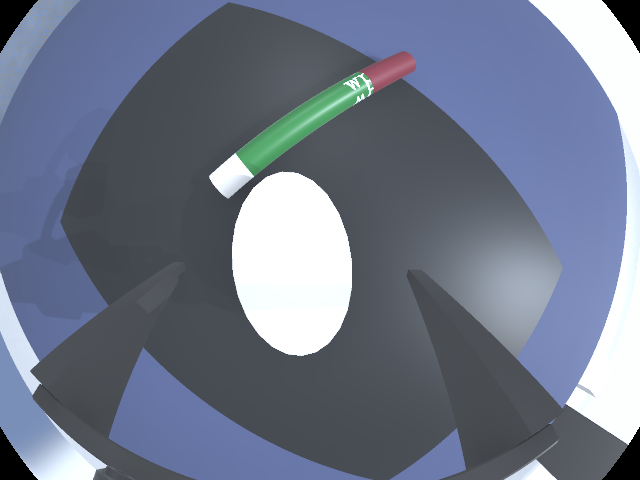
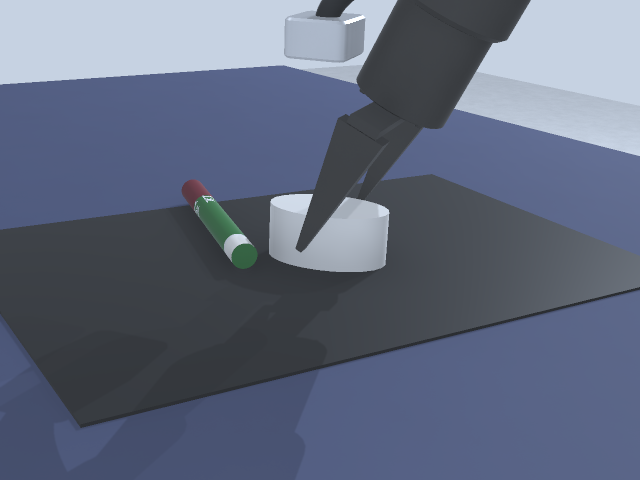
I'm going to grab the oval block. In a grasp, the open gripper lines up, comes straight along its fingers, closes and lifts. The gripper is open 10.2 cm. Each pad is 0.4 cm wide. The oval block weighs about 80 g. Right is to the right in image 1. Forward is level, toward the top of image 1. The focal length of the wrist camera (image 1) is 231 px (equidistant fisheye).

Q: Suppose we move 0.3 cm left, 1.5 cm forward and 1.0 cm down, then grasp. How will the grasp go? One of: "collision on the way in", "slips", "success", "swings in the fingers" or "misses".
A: success

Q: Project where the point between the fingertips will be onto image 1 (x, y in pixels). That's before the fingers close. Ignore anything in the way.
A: [286, 236]

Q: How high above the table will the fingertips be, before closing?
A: 1.3 cm
